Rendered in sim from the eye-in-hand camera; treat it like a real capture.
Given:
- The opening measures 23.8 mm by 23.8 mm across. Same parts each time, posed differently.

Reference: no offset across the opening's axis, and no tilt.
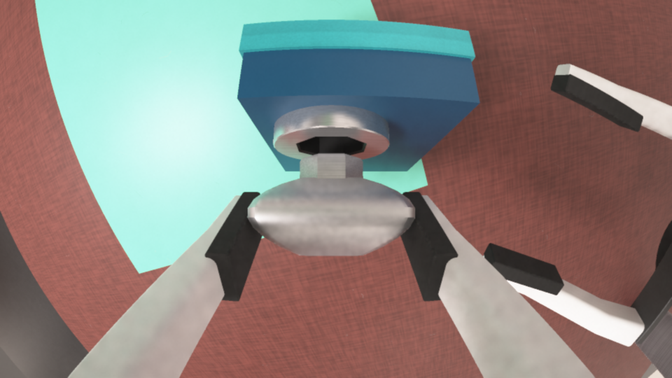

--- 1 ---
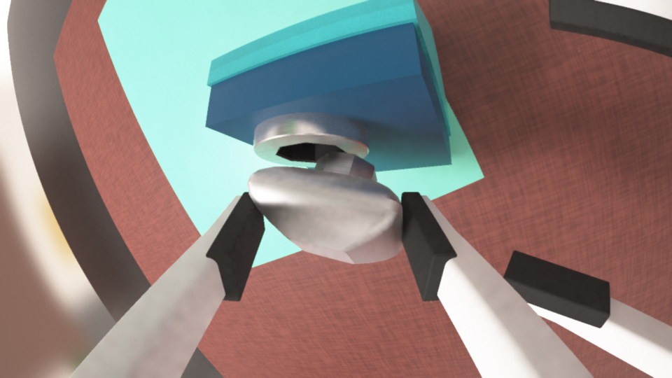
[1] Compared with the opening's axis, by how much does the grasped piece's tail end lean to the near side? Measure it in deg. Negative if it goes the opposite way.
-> 12
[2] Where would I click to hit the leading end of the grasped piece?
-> [348, 167]
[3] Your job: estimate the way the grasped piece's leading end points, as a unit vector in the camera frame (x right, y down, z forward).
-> [0.29, -0.89, 0.36]

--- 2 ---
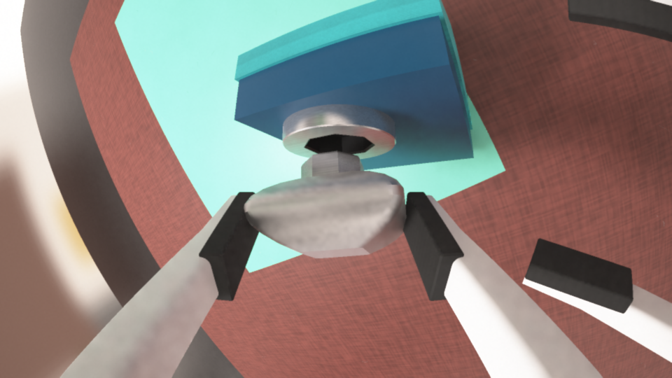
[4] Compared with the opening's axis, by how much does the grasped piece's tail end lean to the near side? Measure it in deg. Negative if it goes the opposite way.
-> 10
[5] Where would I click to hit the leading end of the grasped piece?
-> [332, 164]
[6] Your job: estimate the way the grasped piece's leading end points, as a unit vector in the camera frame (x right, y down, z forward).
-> [-0.04, -0.94, 0.34]

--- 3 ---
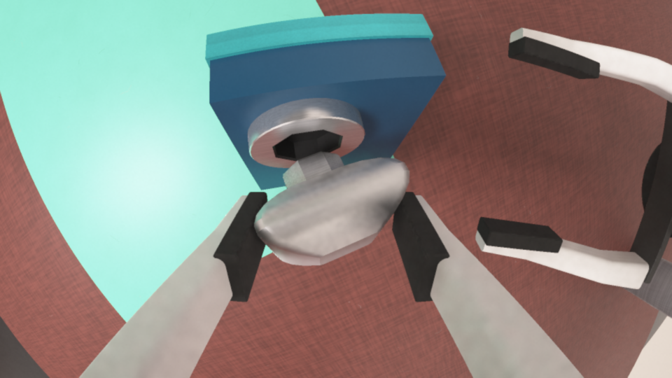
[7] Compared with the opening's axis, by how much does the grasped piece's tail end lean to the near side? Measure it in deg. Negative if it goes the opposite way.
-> 7
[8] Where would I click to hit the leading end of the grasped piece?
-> [310, 168]
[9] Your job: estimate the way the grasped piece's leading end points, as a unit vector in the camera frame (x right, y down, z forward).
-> [-0.41, -0.85, 0.34]

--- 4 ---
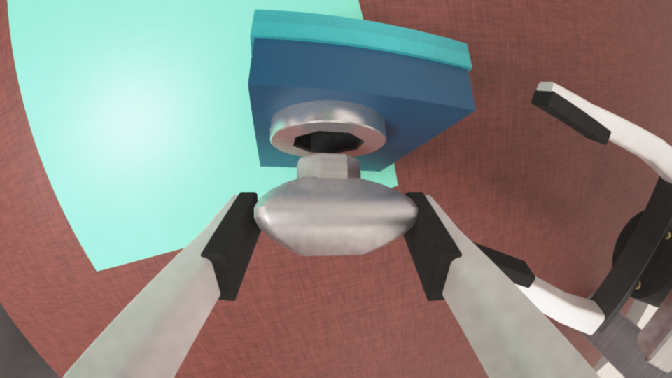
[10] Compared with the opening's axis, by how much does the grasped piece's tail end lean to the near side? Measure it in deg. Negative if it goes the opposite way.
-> 0
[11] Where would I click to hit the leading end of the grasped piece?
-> [327, 161]
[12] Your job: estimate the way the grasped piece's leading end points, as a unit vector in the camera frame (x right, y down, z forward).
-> [-0.01, -0.98, 0.17]

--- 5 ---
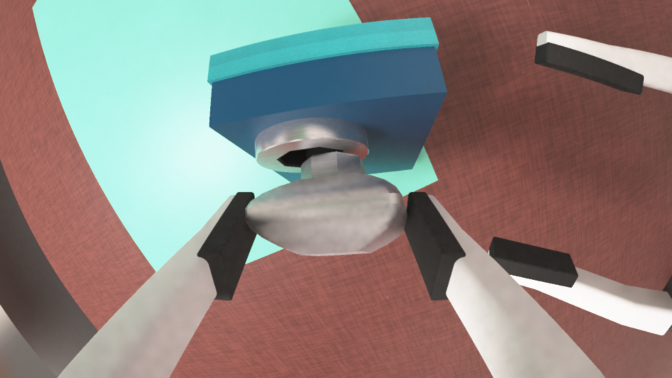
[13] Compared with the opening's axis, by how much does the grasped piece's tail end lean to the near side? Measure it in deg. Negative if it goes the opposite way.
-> 4
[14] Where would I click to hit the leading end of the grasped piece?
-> [333, 163]
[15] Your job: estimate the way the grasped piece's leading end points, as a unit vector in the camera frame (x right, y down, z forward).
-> [-0.04, -0.97, 0.26]

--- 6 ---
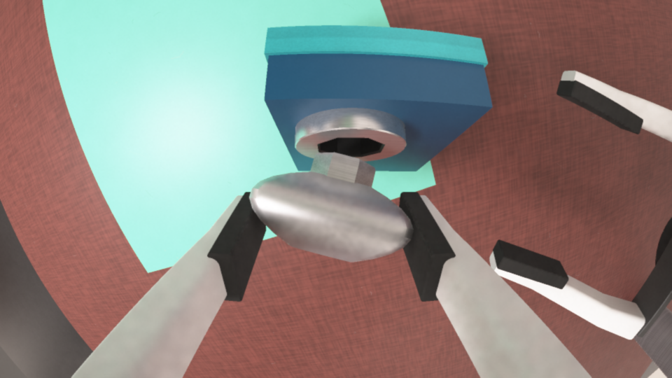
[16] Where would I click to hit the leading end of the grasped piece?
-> [345, 163]
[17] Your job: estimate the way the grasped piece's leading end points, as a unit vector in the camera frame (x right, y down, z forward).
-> [0.25, -0.96, 0.15]

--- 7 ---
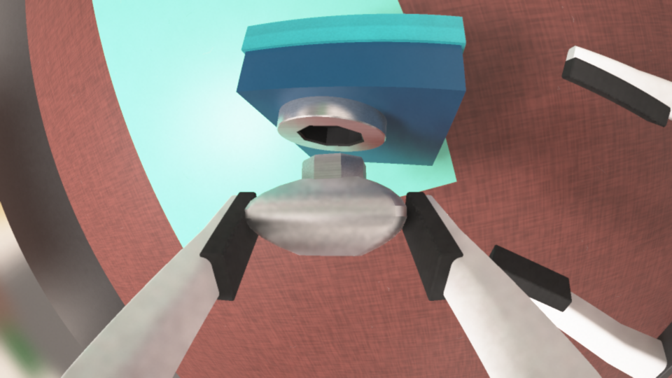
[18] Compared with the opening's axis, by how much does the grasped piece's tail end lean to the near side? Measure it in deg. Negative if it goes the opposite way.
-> 2
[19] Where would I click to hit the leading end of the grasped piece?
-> [334, 161]
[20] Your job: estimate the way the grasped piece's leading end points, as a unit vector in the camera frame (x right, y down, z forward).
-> [0.00, -0.99, 0.17]
